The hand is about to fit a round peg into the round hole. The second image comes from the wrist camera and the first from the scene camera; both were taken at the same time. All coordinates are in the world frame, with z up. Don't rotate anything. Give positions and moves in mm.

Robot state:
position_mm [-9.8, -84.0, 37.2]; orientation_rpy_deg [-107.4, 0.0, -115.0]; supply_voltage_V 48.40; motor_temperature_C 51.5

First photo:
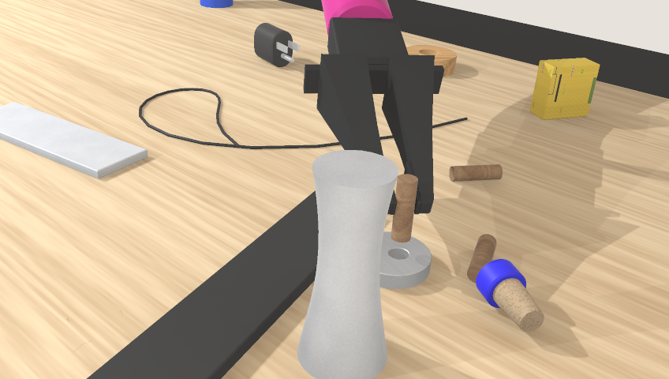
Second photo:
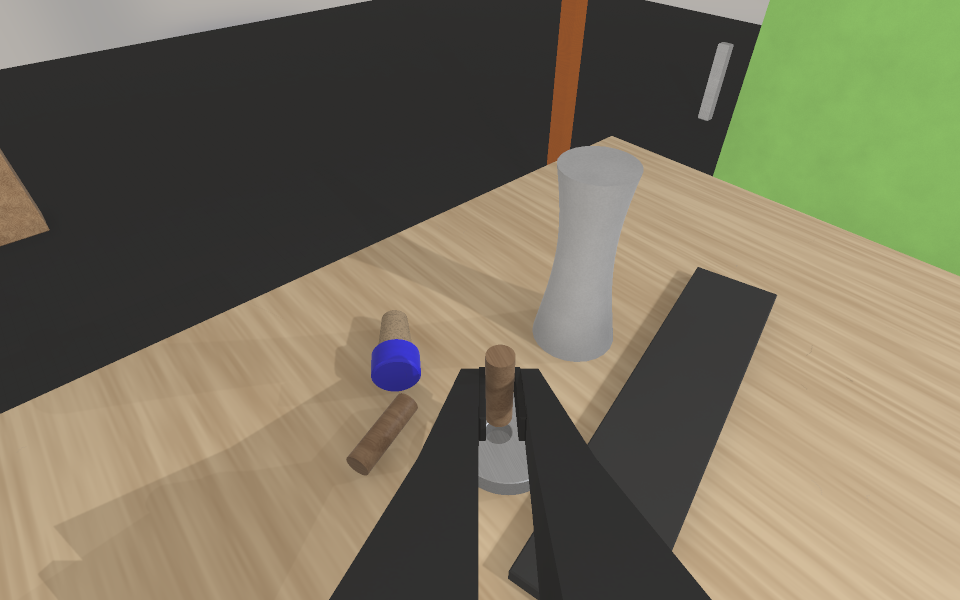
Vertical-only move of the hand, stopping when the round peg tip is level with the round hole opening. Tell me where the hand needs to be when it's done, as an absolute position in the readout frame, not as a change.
[-9.8, -84.0, 27.3]

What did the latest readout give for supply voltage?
48.40 V
